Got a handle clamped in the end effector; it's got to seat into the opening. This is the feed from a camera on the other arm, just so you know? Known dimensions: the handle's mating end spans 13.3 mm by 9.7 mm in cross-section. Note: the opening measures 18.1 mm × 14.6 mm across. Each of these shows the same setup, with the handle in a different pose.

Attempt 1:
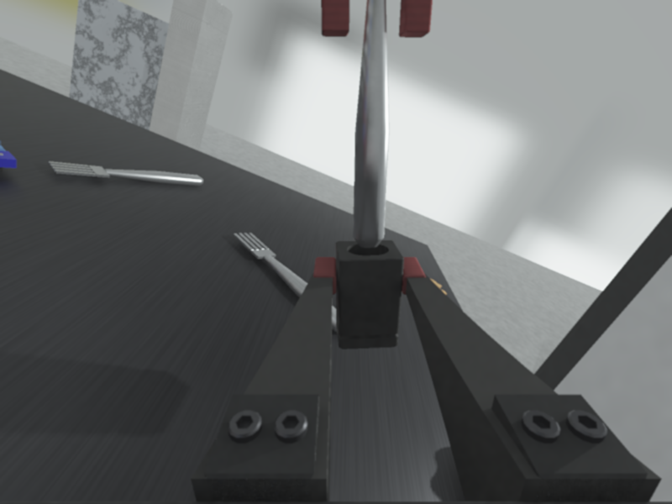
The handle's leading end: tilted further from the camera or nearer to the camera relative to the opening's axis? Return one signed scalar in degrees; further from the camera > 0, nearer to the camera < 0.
0
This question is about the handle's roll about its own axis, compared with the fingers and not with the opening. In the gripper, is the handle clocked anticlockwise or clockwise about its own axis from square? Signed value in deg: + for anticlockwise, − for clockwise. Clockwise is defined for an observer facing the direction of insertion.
0
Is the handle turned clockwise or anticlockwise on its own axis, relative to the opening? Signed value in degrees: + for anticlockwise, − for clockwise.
0
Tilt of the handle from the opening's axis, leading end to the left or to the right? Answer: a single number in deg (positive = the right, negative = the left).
0

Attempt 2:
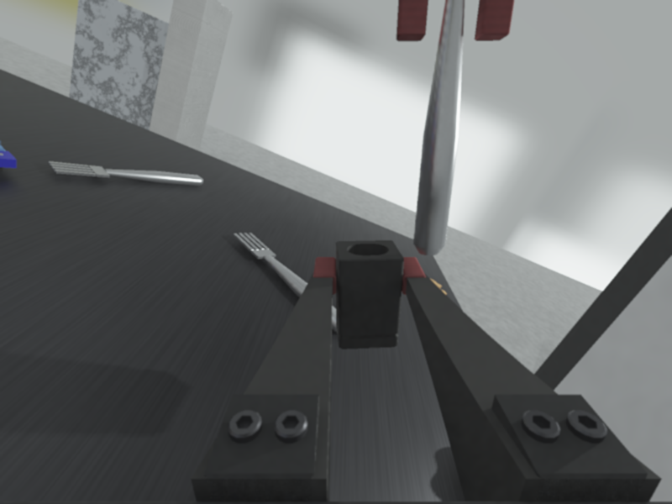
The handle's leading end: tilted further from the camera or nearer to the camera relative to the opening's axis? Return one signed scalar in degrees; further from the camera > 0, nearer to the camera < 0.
-2
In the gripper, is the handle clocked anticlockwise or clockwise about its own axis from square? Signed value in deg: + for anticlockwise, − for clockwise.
10
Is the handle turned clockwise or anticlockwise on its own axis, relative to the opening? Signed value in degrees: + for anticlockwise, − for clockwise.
2
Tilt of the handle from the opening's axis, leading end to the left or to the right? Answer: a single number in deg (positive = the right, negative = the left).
0

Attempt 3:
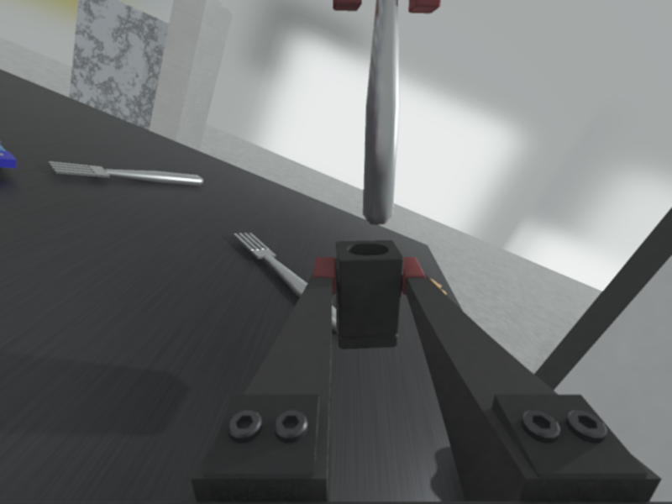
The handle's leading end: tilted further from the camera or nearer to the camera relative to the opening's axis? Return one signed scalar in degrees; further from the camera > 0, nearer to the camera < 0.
0
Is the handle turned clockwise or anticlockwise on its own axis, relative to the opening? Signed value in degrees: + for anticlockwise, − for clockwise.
4
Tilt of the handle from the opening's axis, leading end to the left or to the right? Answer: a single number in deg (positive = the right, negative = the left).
0

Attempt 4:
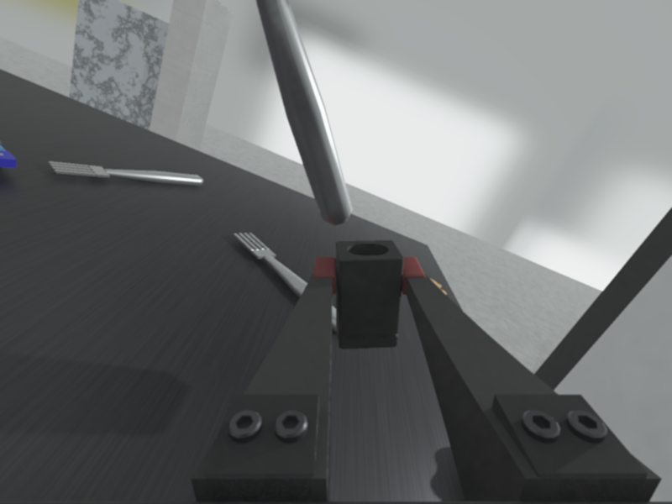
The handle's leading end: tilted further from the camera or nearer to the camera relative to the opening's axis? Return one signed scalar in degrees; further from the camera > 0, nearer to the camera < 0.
23
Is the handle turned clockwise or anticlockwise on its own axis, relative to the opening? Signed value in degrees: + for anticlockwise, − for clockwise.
0
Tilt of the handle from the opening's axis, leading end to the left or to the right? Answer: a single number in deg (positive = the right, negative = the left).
13

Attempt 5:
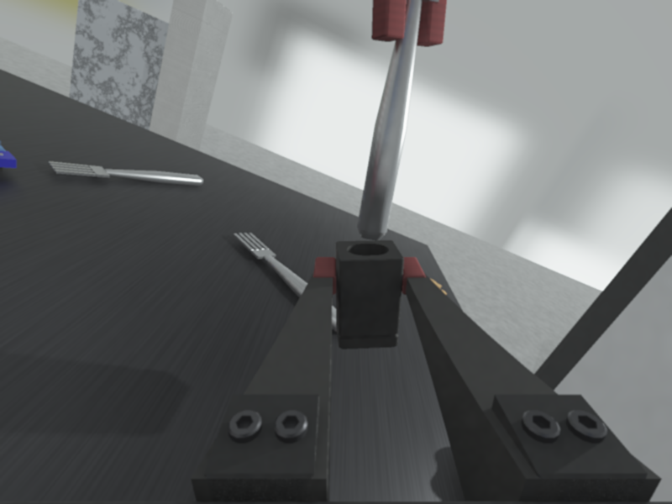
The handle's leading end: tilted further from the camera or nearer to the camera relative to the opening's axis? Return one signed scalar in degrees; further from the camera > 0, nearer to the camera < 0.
-8
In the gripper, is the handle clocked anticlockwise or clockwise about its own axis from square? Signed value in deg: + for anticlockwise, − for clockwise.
-30
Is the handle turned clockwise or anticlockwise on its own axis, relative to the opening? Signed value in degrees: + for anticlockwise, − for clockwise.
-3
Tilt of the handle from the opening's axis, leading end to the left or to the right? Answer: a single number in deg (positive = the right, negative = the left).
-8

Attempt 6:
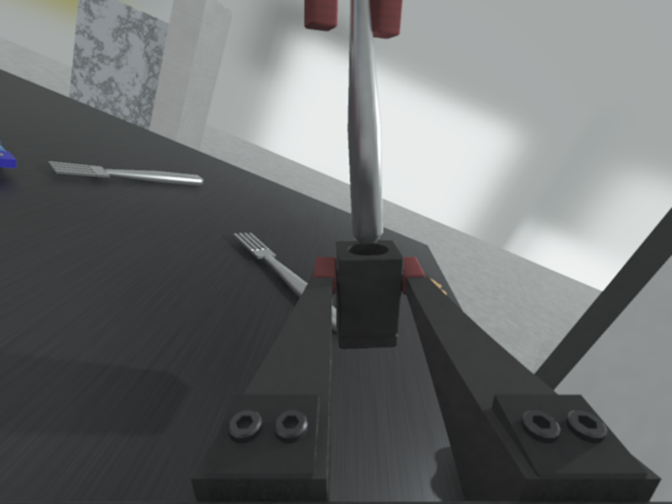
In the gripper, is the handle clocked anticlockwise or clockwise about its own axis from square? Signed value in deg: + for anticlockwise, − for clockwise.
-19
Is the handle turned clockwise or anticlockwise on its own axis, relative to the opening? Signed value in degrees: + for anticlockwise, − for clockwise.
0
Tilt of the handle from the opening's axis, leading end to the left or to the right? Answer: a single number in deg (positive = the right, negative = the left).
4
